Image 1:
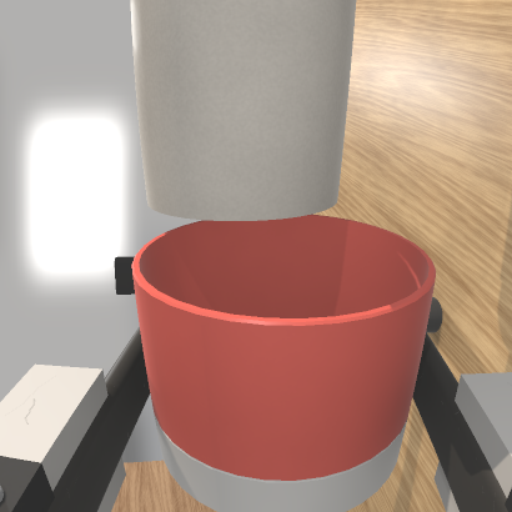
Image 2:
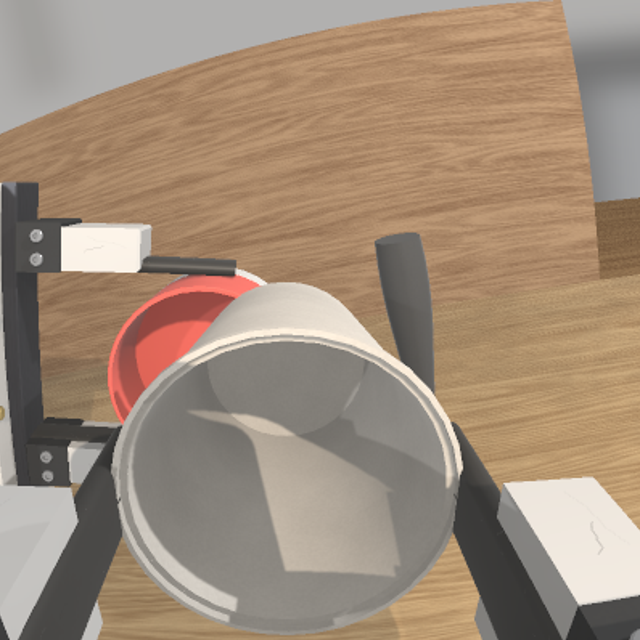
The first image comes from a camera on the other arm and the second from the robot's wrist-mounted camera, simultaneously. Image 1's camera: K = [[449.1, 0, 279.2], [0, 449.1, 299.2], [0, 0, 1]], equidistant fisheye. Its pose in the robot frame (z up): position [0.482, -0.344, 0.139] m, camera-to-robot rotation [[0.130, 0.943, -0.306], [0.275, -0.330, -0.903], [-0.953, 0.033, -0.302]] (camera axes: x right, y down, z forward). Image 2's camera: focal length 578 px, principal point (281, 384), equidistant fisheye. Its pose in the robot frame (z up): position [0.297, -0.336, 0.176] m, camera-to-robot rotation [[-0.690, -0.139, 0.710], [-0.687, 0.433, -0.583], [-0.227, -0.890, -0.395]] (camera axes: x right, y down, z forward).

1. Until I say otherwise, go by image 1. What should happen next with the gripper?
Move the held item 9.7 mm right and 26.0 mm closer to the camera. Then slide it straight in.
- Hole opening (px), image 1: (284, 250)
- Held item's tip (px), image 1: (242, 195)
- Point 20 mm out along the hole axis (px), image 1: (286, 154)
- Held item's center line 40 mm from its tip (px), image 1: (242, 40)
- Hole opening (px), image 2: (202, 384)
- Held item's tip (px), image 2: (285, 362)
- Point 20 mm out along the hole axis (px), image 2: (193, 407)
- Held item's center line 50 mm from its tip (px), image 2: (286, 428)
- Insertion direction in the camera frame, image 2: [0.00, -0.32, 0.95]
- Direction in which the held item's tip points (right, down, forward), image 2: [0.00, -0.32, 0.95]
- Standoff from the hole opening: 5.9 mm
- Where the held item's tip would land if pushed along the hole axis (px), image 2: (285, 357)
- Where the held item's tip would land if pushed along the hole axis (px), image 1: (242, 217)
